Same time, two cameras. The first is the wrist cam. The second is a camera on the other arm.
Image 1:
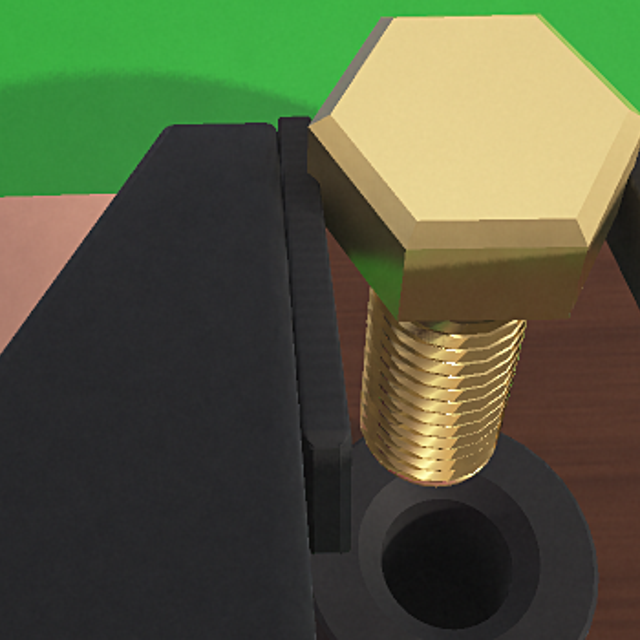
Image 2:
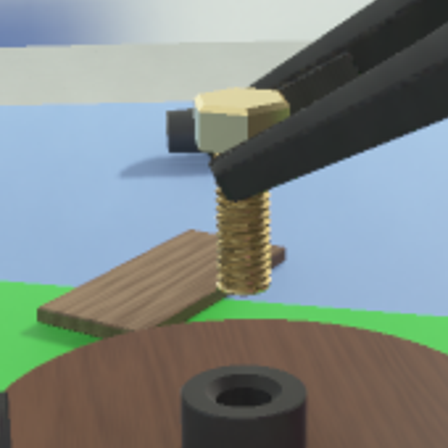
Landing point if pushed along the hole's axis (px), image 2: x=244, y=397
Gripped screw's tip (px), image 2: x=243, y=286
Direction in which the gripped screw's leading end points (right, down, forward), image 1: [0.03, 0.69, 0.72]
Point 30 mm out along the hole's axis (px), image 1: x=487, y=368
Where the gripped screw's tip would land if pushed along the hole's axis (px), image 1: x=408, y=551
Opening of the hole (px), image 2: x=243, y=390
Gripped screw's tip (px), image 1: x=428, y=422
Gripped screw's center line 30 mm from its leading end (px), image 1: x=470, y=167
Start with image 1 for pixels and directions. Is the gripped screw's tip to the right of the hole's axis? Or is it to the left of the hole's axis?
Left
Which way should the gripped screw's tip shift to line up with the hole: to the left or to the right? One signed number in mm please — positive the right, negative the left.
3.2
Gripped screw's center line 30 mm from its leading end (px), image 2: x=241, y=124
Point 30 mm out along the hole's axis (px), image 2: x=242, y=239
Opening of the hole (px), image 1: x=448, y=552
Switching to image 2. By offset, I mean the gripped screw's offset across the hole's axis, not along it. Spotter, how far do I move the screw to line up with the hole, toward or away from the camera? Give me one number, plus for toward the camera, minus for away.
-3.3 mm
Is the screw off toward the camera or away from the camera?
toward the camera
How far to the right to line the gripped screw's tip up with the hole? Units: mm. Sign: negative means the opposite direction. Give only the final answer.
-0.2
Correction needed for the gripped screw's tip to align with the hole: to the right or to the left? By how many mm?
Left, 0.2 mm
